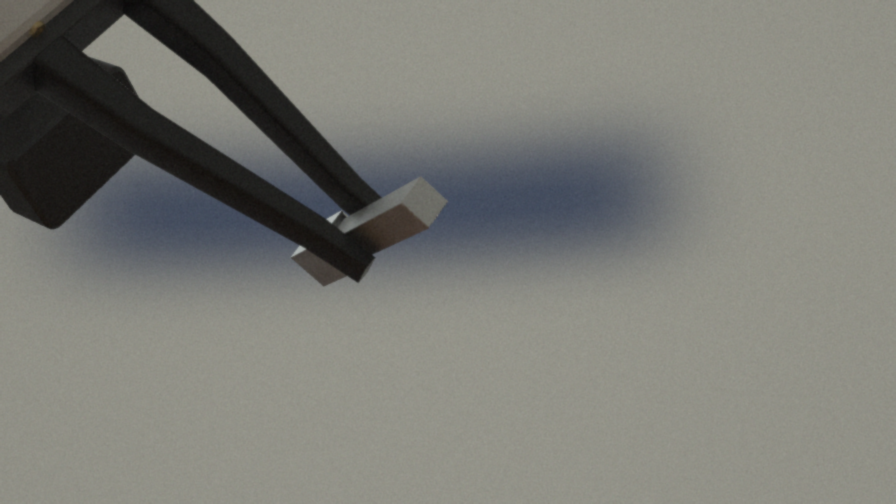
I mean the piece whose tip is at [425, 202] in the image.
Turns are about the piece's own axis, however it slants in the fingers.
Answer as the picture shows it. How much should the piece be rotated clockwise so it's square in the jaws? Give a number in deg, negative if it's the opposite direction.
4

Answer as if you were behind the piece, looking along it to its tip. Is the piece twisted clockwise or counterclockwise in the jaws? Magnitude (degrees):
4 deg clockwise
